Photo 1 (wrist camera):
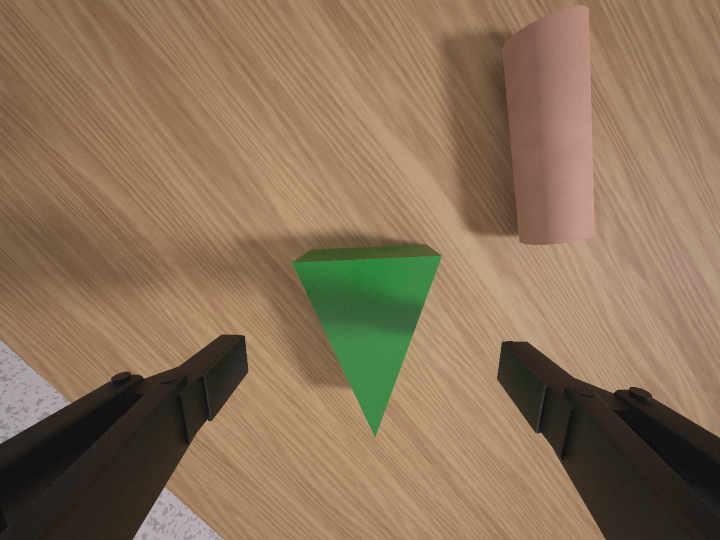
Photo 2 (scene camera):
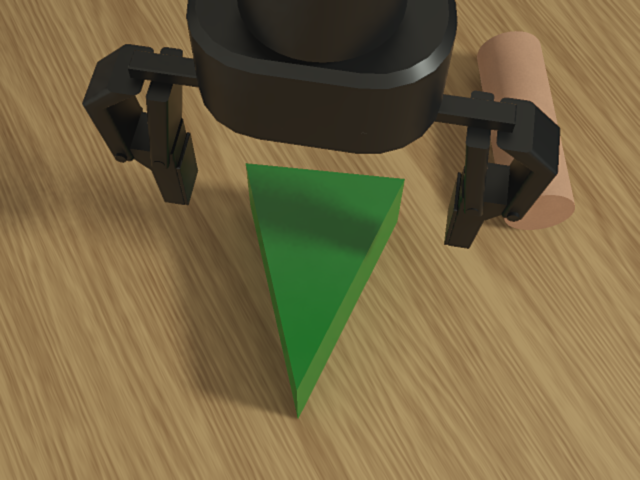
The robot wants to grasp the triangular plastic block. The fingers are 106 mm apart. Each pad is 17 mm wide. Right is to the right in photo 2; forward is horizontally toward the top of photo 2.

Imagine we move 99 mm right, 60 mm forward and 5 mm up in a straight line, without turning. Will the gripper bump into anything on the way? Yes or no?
No
